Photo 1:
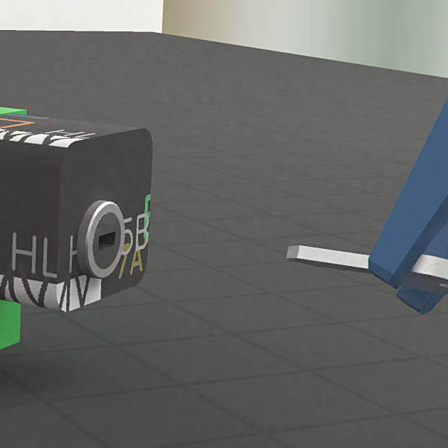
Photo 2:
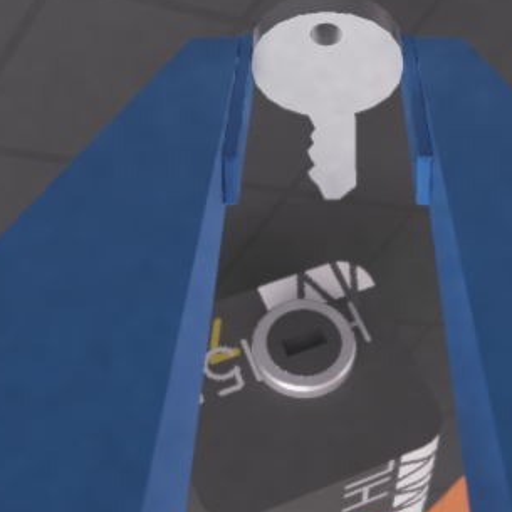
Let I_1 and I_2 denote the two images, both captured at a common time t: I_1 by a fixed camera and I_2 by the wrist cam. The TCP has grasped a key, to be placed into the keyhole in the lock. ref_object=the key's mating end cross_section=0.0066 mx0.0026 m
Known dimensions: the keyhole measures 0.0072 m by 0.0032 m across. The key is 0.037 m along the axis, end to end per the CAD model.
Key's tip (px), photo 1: (288, 253)
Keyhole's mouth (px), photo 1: (106, 240)
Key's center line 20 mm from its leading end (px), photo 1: (384, 267)
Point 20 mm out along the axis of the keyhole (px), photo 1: (188, 253)
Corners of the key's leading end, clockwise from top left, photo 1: (288, 245), (291, 248), (288, 260), (286, 258)
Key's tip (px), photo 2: (332, 191)
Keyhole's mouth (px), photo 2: (304, 342)
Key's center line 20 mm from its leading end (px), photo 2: (328, 96)
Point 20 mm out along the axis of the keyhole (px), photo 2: (308, 271)
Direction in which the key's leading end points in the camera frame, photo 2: [0.02, 0.74, 0.67]
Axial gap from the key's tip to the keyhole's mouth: 43 mm
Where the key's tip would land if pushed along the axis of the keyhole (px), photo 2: (319, 357)
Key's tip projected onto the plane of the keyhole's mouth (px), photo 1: (104, 225)
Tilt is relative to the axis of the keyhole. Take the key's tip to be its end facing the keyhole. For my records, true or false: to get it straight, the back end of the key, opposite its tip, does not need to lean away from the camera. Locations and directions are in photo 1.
True
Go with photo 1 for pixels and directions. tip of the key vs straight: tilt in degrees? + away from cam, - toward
-4°
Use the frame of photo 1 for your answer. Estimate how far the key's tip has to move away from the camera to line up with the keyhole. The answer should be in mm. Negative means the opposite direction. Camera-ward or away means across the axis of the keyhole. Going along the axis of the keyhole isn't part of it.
2
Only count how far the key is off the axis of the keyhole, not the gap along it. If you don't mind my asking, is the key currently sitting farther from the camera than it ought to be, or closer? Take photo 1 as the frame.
closer
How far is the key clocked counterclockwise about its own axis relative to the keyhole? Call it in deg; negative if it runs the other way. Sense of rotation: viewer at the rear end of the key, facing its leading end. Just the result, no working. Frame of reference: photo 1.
-23
